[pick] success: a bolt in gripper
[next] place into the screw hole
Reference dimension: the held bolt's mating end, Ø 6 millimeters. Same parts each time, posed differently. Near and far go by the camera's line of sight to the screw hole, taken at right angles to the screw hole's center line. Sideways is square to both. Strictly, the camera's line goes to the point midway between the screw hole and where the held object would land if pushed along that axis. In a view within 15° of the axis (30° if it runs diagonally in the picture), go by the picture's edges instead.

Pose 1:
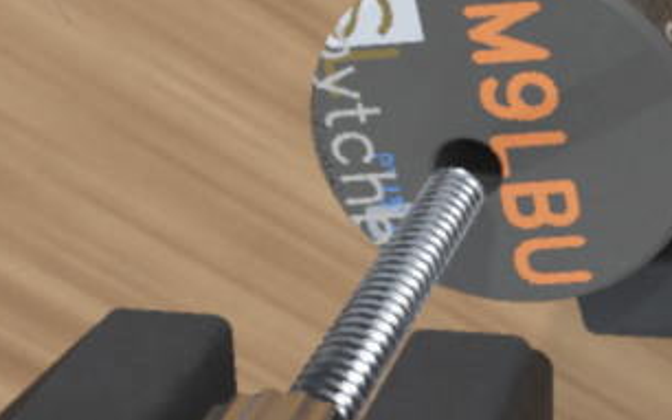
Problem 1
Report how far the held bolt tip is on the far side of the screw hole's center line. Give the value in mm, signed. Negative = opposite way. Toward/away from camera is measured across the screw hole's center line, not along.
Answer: -0.2
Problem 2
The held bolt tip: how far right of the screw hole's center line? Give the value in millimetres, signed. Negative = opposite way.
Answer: 0.2
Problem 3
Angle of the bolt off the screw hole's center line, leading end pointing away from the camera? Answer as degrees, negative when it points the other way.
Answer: -2

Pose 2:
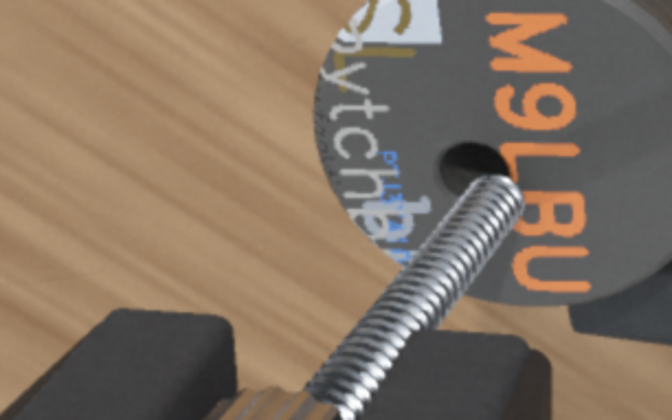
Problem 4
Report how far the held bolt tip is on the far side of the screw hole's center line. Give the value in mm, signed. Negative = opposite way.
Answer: 0.9
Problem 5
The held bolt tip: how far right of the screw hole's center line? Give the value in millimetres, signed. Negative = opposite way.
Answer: 3.3

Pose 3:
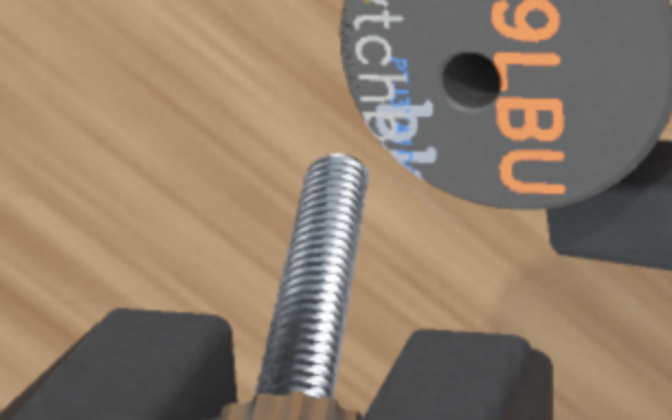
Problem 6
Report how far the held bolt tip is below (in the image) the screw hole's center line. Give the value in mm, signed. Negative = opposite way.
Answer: -1.3
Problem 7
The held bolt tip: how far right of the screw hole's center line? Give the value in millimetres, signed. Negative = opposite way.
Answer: -2.6
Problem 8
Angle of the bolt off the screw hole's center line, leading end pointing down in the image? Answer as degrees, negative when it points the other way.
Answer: -12

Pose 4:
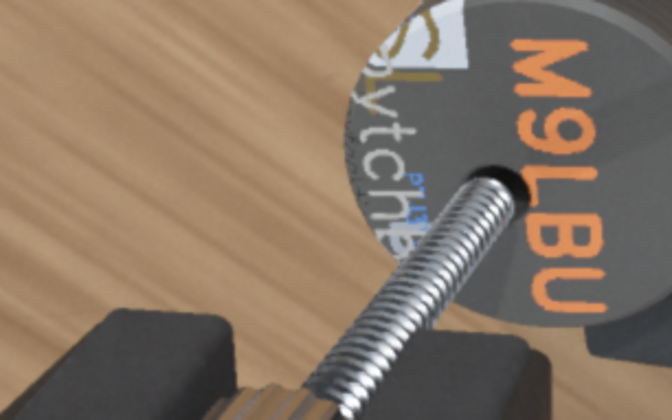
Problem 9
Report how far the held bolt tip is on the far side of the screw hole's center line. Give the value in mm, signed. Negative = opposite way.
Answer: -2.4

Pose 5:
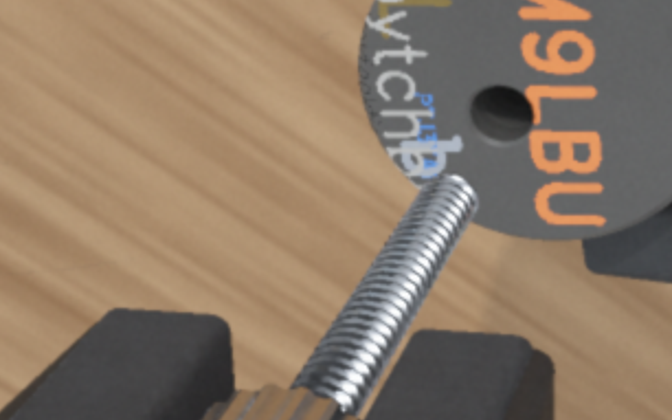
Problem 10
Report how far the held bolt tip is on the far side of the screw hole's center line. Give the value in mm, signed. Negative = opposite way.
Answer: 0.0
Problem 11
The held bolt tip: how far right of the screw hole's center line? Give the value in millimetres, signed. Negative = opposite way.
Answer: 0.0
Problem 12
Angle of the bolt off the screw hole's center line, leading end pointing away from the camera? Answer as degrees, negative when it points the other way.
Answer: 0

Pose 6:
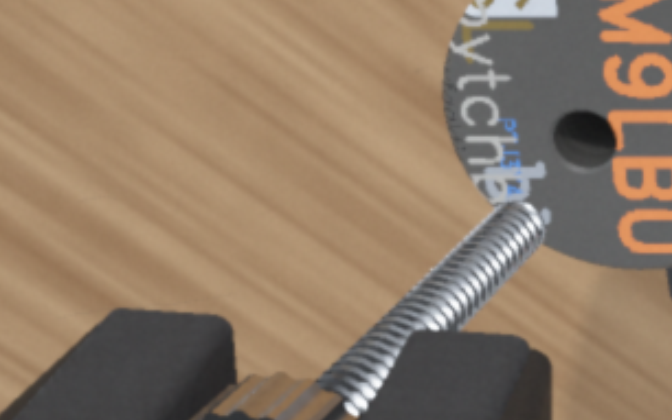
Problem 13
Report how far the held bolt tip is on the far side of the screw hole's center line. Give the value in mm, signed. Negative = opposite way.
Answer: 2.8
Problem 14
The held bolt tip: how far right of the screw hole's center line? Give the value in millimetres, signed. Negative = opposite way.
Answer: -0.9

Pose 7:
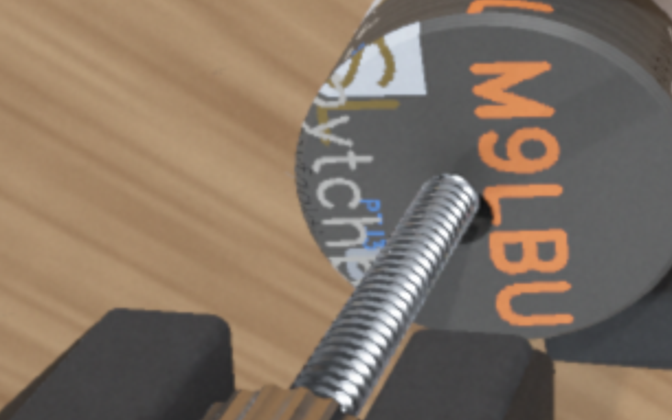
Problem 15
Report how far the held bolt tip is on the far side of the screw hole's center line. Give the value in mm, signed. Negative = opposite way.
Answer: -4.0
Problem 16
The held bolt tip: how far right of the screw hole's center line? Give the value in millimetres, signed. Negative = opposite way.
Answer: -1.4
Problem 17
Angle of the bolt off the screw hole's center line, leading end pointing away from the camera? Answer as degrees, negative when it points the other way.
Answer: 1

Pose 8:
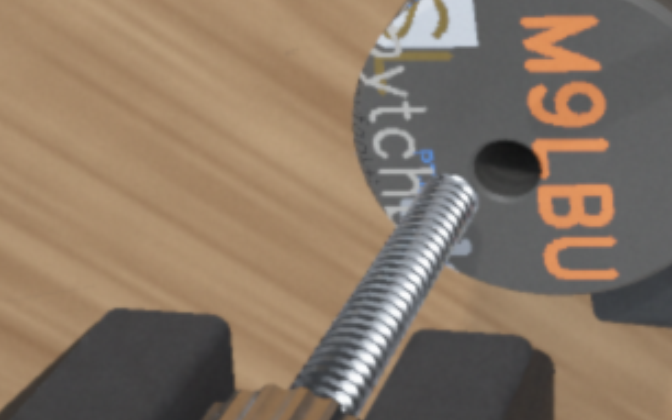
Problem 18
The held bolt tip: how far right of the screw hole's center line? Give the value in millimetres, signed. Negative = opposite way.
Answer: -4.0
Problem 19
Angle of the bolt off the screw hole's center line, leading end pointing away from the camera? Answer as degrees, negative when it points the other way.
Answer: 1
